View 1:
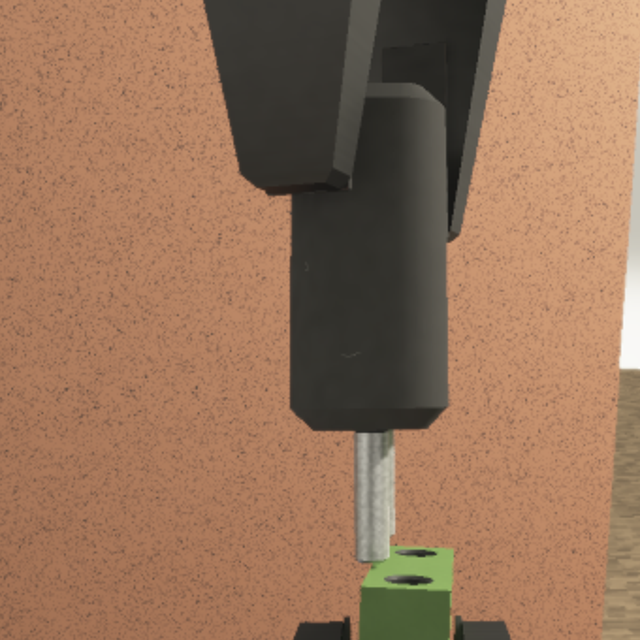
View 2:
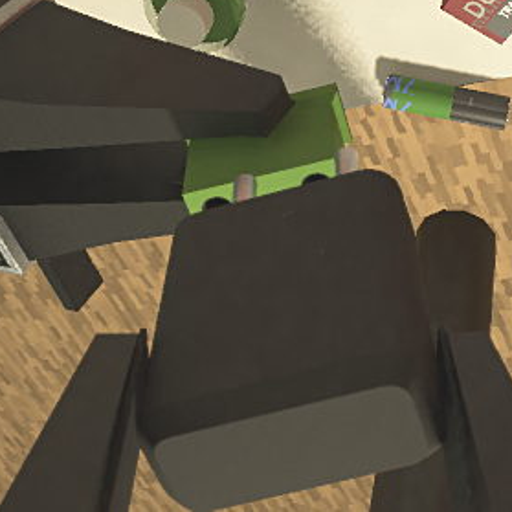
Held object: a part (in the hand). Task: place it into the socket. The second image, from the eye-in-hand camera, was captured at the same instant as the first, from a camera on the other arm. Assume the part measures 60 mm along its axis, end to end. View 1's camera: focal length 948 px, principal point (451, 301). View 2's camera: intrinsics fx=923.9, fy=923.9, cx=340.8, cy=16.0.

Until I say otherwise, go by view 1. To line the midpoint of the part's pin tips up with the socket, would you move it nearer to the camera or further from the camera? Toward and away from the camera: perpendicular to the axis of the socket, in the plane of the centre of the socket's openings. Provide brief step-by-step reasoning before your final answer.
View 1: tip at (376, 548), socket at (412, 565)
View 2: tip at (295, 169), socket at (267, 197)
Let g be the gap along the axis, d the offset away from view 1's camera, and s the offset to the right in view 1
s ≈ -4.9 mm
In view 1 it looks 2.0 mm out along the axis: 0.98 g + 0.18 d = 2.0
In view 2 it looks 5.1 mm across the axis (right is positive): 0.94 d + 0.35 s = 5.1
Solving: g = 0.7 mm, d = 7.2 mm
Answer: nearer

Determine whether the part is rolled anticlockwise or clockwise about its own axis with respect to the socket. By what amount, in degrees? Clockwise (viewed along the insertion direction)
anticlockwise, 2°

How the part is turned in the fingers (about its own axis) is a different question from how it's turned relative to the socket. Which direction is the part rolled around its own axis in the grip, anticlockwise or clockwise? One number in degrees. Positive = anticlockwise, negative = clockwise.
18

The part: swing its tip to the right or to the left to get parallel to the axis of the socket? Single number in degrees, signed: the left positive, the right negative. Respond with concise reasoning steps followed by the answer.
Tip at (376, 548)
50 mm back along its center line: (374, 185)
If it were straight, that would be at (394, 186)
The difference has a component of 19.4 px to the left
At about 7.13 px/mm, that's 19.4 / 7.13 = 2.7 mm
Its back end leans asin(2.7 / 50) = 3° that way, so its tip points to the right
Answer: 3
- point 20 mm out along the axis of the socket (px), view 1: (419, 408)
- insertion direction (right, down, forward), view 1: [-0.04, 0.99, -0.10]
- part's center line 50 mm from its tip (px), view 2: (293, 389)
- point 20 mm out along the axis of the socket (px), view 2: (265, 275)
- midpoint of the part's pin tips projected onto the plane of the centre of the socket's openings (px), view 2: (295, 166)
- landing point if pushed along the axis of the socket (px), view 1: (375, 554)
